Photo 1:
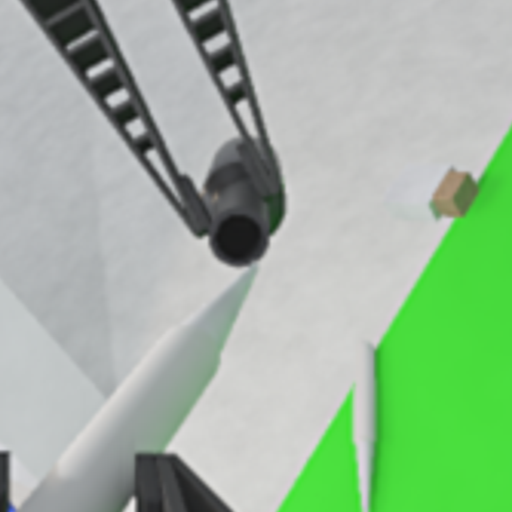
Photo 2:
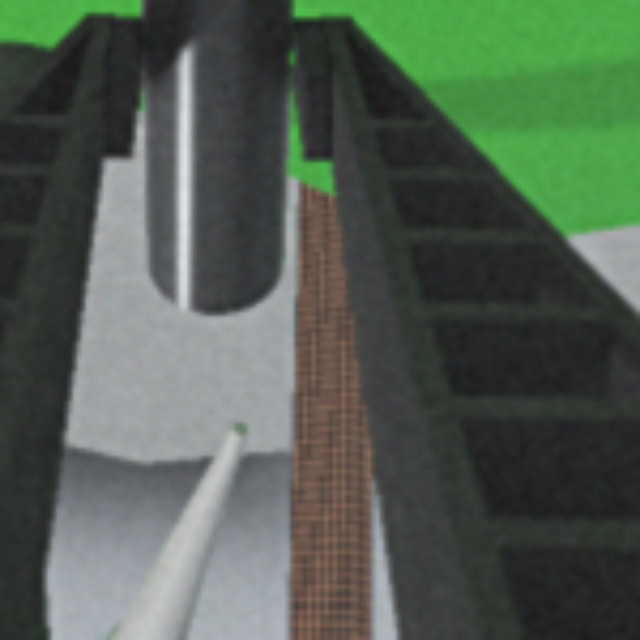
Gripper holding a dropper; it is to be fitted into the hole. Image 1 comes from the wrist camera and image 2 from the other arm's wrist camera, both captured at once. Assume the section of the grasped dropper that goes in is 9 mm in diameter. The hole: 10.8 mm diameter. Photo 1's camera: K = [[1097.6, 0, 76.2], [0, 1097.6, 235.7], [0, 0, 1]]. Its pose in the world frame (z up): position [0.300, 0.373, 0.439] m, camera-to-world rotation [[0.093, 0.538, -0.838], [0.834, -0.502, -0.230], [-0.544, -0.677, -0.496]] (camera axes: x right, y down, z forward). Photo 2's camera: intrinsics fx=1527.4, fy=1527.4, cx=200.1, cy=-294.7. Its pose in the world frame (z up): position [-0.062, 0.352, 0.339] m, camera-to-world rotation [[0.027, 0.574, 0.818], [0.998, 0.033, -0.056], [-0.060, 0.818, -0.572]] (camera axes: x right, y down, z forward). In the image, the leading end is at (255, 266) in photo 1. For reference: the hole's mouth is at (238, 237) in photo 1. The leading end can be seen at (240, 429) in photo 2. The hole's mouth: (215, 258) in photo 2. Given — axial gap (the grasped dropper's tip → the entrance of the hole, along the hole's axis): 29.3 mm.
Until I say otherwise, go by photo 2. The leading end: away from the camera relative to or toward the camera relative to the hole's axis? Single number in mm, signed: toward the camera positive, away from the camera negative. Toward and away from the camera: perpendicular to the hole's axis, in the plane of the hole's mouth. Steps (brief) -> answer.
Leading end at (240, 429), hole at (215, 258)
Gap along the axis ≈ 29.3 mm
Pushed straight in, it lands at (244, 241)
Its miss has a component of 18.2 px away from the camera
Scale that way ≈ 7.72 px/mm
Offset = 18.2 / 7.72 = 2.4 mm
Final answer: -2.4

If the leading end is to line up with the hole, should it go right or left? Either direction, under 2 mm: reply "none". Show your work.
Leading end at (240, 429), hole at (215, 258)
Gap along the axis ≈ 29.3 mm
Pushed straight in, it lands at (244, 241)
Its miss has a component of 28.9 px right
Scale that way ≈ 9.82 px/mm
Offset = 28.9 / 9.82 = 2.9 mm
Final answer: left

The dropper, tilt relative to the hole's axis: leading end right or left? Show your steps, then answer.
Leading end at (240, 429)
30 mm back along its center line: (173, 586)
If it were straight, that would be at (236, 592)
The difference has a component of 63.0 px left
At about 8.28 px/mm, that's 63.0 / 8.28 = 7.6 mm
Its back end leans asin(7.6 / 30) = 15° that way, so its leading end points right
Final answer: right
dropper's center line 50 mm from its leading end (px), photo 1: (182, 364)
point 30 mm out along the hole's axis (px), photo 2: (213, 451)
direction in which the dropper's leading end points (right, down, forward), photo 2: [0.26, -0.85, -0.46]
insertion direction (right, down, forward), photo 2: [0.00, -0.88, -0.47]
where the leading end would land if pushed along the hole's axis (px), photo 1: (255, 240)

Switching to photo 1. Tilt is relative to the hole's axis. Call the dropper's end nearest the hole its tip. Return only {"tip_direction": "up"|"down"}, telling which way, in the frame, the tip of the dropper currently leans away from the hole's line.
{"tip_direction": "up"}

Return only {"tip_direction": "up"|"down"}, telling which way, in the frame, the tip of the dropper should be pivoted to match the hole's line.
{"tip_direction": "down"}
